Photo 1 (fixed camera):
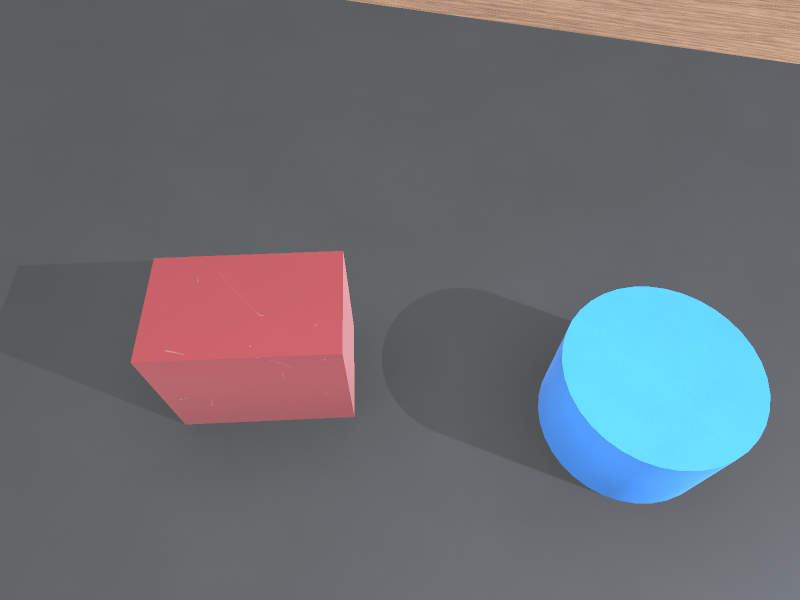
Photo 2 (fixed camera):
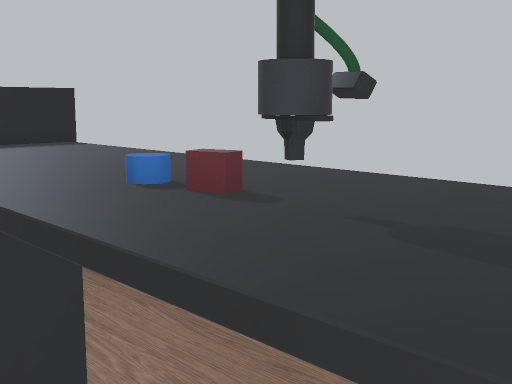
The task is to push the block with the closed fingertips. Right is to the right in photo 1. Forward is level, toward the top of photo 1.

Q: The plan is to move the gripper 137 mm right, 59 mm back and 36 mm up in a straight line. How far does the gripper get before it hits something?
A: All the way
